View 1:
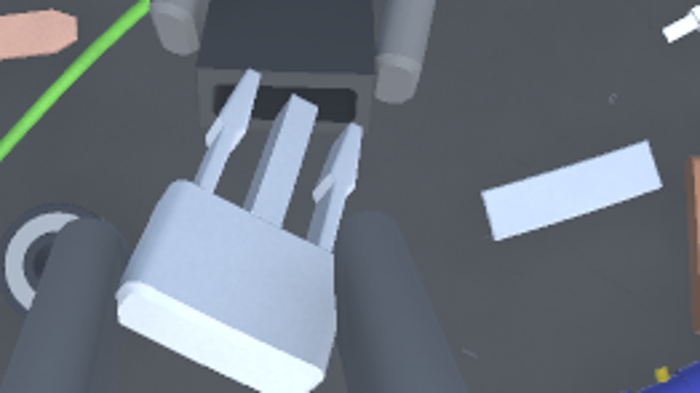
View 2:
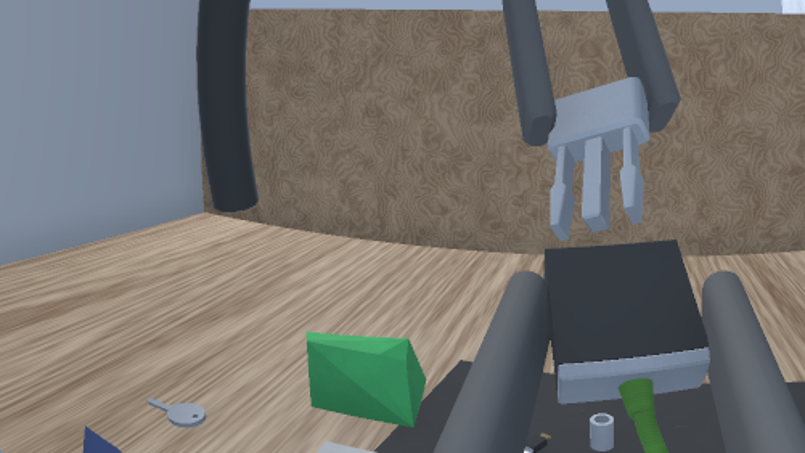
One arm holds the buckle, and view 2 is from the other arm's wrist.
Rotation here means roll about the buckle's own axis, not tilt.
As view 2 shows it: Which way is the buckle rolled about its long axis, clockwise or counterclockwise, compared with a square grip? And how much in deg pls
26° counterclockwise

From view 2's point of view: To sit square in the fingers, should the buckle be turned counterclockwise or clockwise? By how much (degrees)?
26° clockwise

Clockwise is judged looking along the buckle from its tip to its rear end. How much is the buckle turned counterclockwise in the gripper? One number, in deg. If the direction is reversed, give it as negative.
+26
